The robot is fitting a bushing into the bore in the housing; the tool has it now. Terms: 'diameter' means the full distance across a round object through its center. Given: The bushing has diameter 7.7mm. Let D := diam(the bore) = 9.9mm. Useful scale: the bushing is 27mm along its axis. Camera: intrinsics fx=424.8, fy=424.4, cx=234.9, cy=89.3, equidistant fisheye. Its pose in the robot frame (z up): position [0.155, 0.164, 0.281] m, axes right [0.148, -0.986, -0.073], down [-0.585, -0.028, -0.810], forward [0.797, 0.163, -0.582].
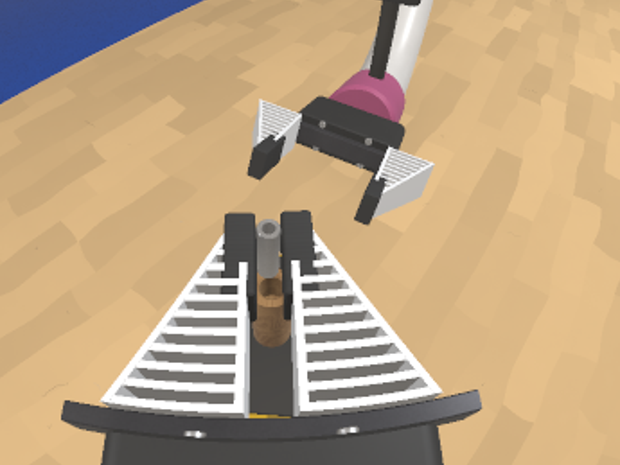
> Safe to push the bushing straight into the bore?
Not yet. Shift the bushing 0.001 m to the right. Then slide it straight in.
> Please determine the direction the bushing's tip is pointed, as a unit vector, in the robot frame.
[0.02, 0.02, -1.00]
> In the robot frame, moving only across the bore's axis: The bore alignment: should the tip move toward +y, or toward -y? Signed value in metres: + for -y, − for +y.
+0.001
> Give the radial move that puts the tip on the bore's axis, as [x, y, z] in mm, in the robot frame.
[-0.5, -1.2, 0.0]
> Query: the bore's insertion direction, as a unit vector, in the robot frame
[0.00, 0.00, -1.00]
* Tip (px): [268, 269]
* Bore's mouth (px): [271, 287]
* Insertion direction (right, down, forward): [0.07, 0.81, 0.58]
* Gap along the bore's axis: 0.013 m
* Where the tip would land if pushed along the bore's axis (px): [268, 285]
